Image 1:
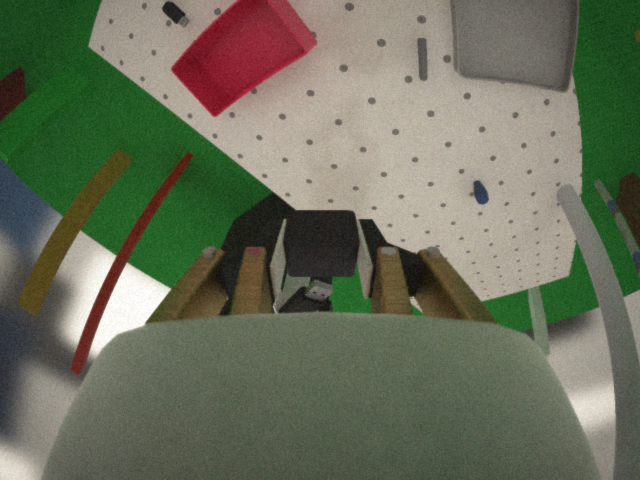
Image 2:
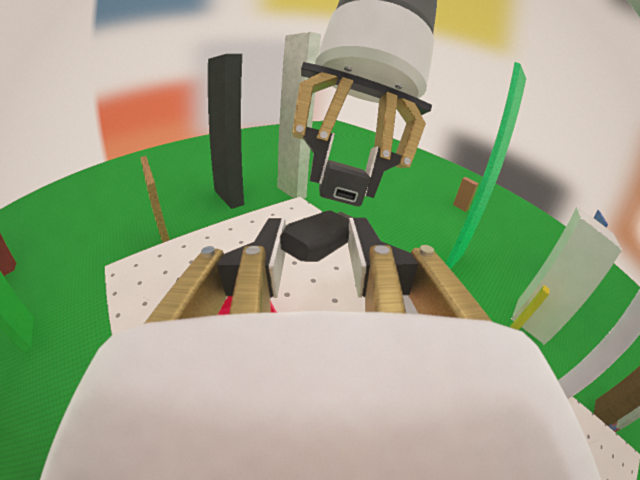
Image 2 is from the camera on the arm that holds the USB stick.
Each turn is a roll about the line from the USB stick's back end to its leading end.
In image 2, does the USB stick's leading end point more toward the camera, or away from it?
away

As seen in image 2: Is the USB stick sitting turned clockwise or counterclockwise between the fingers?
clockwise

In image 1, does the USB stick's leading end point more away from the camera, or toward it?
toward

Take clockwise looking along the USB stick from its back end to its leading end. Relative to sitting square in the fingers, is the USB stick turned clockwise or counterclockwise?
clockwise

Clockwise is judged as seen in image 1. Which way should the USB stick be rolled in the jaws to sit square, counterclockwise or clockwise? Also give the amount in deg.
clockwise, 19 degrees

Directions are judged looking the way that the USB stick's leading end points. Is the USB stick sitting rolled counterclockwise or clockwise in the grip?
clockwise
